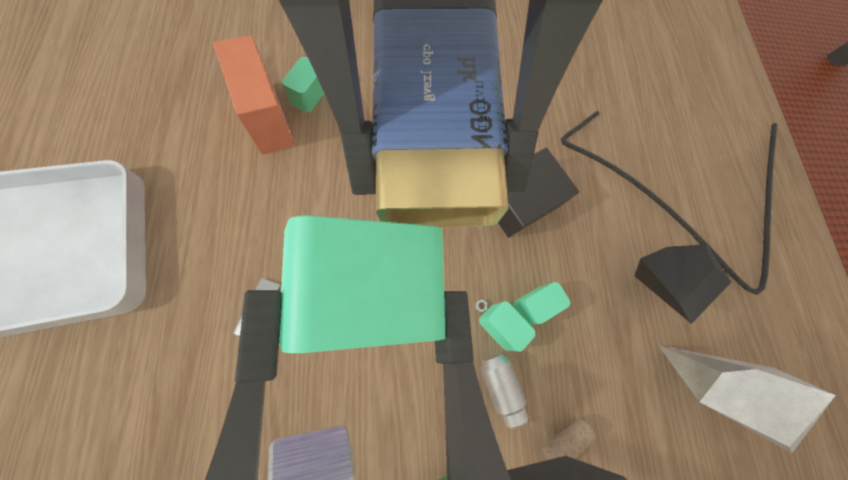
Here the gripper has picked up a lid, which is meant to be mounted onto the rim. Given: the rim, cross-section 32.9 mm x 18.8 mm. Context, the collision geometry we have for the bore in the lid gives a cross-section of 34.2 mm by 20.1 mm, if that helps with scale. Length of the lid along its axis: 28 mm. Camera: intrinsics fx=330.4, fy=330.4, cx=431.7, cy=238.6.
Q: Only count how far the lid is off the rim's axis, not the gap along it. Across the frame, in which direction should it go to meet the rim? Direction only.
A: right
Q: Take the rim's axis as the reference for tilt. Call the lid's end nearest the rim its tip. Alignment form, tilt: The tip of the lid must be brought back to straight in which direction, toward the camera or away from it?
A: The tip must be brought back 4° away from the camera.
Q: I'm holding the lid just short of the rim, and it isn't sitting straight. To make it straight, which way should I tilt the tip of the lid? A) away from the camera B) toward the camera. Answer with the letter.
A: A
